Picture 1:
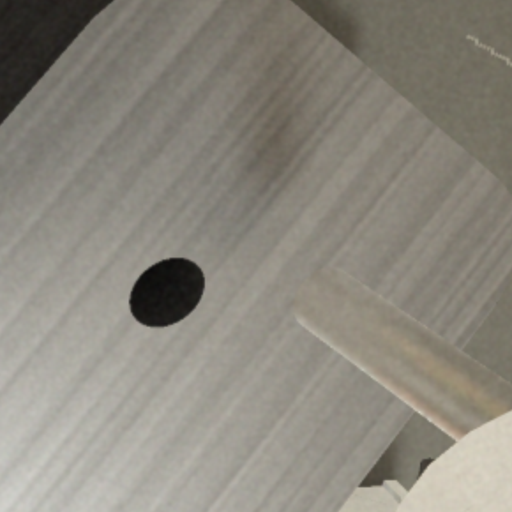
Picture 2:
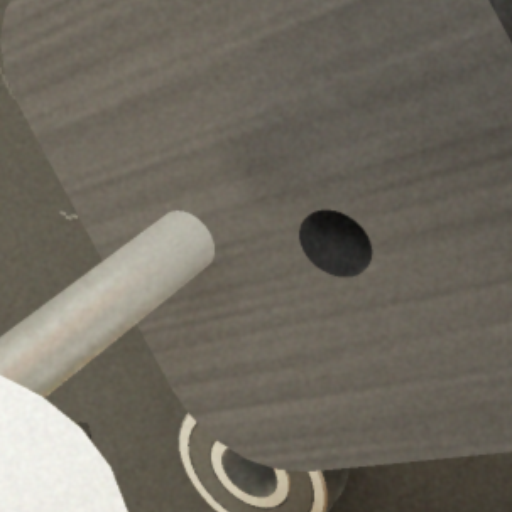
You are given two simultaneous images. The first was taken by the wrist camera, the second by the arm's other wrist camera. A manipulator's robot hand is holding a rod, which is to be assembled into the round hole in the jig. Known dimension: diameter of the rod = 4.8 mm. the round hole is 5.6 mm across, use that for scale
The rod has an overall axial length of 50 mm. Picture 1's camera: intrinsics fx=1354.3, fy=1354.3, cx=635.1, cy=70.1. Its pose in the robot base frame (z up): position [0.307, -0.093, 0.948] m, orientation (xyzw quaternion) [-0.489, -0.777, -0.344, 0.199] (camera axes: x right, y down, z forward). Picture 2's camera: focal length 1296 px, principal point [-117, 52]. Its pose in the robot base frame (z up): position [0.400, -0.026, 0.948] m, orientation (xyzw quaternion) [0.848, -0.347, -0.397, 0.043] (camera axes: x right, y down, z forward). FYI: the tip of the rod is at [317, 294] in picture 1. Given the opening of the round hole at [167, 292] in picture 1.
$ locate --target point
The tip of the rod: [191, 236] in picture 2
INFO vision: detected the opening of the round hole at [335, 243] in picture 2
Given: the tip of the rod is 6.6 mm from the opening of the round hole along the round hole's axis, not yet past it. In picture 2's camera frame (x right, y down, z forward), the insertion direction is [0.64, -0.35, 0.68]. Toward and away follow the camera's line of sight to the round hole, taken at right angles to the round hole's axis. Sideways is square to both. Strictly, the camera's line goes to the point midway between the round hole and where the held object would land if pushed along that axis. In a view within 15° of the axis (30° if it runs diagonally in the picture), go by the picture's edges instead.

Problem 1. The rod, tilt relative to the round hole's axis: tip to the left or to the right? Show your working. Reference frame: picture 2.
Tip at [191, 236]
20 mm back along its center line: [18, 369]
If it were straight, that would be at [40, 375]
The difference has a component of 19.8 px to the left
At about 15.96 px/mm, that's 19.8 / 15.96 = 1.2 mm
Its rear end leans asin(1.2 / 20) = 3° that way, so its tip points to the right
Answer: right
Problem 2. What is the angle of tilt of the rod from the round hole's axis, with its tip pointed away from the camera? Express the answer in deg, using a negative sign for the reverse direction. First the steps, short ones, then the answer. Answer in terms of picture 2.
Tip at [191, 236]
20 mm back along its center line: [18, 369]
If it were straight, that would be at [40, 375]
The difference has a component of 13.1 px further from the camera
At about 10.05 px/mm, that's 13.1 / 10.05 = 1.3 mm
Its rear end leans asin(1.3 / 20) = 4° that way, so its tip points nearer to the camera
Answer: -4
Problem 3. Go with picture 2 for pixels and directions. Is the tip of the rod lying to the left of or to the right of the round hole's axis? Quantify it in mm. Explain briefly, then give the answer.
Tip at [191, 236], round hole at [335, 243]
Gap along the axis ≈ 6.6 mm
Pushed straight in, it lands at [232, 198]
Its miss has a component of 104.5 px to the left
Scale that way ≈ 13.73 px/mm
Offset = 104.5 / 13.73 = 7.6 mm
Answer: left, 7.6 mm
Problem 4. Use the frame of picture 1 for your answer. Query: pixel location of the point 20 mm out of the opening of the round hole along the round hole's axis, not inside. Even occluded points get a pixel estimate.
[299, 439]
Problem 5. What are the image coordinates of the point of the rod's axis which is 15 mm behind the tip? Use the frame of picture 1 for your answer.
[445, 385]
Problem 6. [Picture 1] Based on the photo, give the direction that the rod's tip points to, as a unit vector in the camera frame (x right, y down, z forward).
[-0.71, -0.29, 0.65]
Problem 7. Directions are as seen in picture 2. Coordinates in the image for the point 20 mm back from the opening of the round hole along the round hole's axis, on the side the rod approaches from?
[207, 383]
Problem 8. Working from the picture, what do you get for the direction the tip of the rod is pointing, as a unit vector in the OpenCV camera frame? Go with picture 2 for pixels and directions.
[0.71, -0.35, 0.62]
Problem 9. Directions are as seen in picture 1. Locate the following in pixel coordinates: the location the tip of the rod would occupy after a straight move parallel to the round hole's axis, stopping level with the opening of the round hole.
[275, 254]
